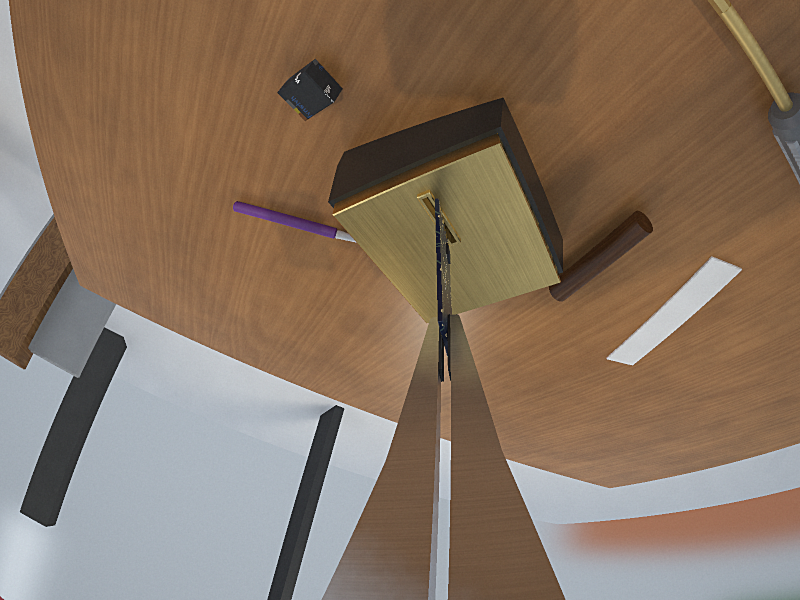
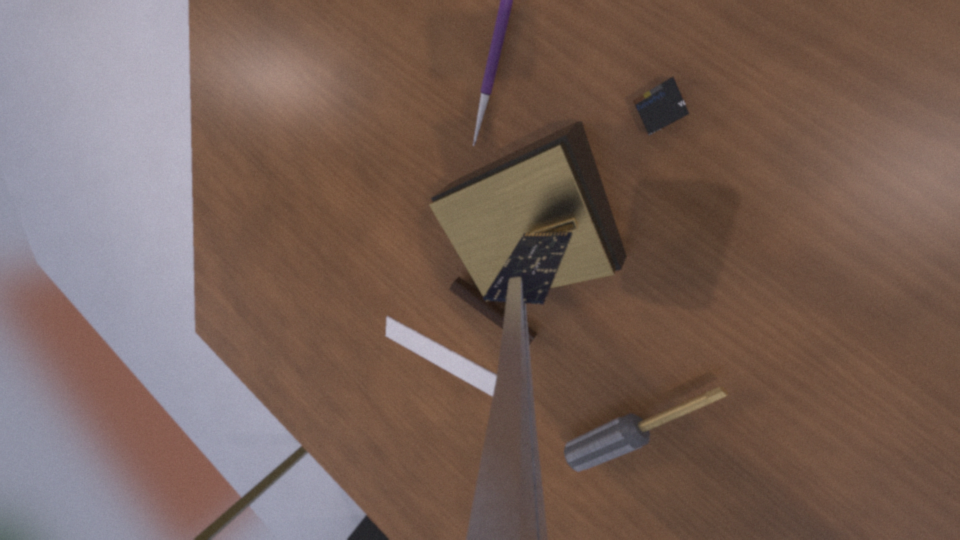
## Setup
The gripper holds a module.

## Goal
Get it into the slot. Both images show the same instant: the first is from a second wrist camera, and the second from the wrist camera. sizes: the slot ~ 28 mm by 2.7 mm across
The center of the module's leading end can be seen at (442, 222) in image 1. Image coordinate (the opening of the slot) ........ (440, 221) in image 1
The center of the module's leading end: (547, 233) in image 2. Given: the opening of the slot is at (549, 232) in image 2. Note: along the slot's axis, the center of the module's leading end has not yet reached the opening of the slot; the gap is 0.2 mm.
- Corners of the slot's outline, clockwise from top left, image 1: (421, 199), (427, 196), (456, 241), (451, 243)
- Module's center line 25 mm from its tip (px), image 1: (443, 265)
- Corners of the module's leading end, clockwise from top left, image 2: (524, 232), (572, 231), (572, 234), (524, 235)
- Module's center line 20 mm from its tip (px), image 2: (537, 252)
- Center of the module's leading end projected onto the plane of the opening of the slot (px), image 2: (547, 233)
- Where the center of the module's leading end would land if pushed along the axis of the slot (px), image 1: (442, 222)
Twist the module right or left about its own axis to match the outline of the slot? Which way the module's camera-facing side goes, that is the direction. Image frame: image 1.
Left
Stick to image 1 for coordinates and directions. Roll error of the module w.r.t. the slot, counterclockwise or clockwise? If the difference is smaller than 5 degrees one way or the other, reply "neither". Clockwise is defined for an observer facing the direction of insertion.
Clockwise
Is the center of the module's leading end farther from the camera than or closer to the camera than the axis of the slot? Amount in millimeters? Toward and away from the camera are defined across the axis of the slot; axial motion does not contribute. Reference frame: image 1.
0.7 mm farther
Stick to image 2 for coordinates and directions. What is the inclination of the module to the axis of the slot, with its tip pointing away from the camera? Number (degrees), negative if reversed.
0
